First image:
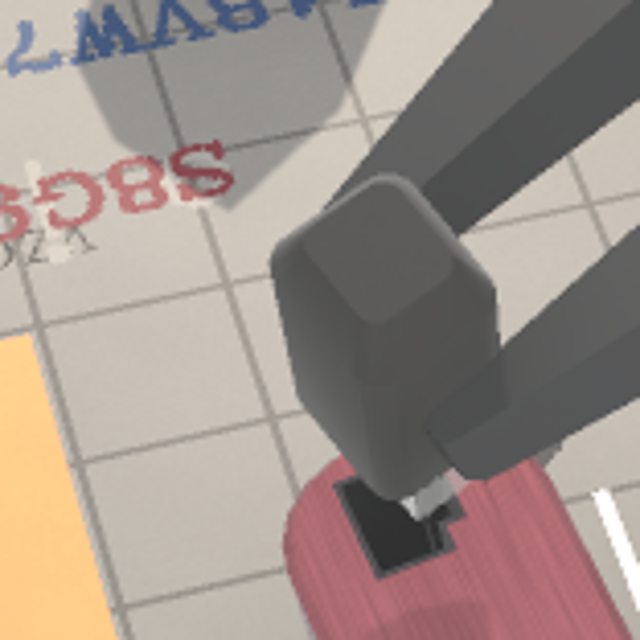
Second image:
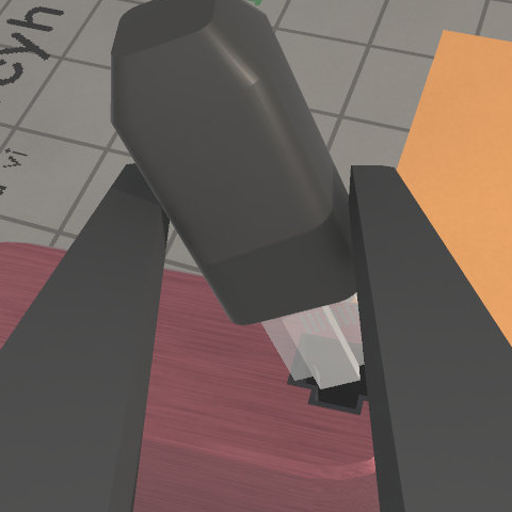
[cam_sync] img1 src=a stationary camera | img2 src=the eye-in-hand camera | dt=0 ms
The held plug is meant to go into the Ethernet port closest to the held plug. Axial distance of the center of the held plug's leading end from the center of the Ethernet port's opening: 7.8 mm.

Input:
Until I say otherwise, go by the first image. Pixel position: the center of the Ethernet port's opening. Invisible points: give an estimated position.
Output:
(394, 516)

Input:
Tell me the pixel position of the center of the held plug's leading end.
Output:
(408, 457)

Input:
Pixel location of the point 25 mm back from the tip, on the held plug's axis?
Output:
(395, 363)

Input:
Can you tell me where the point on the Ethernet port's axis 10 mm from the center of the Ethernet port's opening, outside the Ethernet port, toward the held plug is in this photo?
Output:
(375, 453)

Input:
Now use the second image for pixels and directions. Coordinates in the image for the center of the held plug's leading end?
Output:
(338, 350)

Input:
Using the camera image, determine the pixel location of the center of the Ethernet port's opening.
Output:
(343, 368)

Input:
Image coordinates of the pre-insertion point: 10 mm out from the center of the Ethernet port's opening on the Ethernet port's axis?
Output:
(344, 321)

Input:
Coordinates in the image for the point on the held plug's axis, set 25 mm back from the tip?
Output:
(264, 208)

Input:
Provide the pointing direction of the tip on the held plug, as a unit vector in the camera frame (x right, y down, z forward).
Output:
[0.39, 0.75, 0.53]

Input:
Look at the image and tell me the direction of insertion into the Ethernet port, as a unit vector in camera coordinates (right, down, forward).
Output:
[0.06, 0.75, 0.66]

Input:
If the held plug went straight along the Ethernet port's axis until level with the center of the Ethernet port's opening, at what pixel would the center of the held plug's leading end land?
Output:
(338, 386)

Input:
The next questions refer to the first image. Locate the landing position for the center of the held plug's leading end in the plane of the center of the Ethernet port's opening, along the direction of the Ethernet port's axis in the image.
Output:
(422, 506)

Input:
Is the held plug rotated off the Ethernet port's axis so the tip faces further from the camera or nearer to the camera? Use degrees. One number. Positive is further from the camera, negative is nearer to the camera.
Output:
20

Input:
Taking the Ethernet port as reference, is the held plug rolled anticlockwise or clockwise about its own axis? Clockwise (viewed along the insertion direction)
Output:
Anticlockwise

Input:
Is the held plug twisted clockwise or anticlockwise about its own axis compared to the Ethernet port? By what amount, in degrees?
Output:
Anticlockwise, 15°

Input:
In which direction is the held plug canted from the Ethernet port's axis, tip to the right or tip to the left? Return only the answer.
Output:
Left

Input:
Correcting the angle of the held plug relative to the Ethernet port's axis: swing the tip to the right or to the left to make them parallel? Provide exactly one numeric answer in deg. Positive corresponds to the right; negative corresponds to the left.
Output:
2

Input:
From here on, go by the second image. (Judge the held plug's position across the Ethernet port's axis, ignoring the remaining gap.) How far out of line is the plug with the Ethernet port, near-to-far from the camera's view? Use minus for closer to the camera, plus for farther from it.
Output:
-3 mm

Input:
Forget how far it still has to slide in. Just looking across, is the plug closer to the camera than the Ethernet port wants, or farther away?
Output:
closer
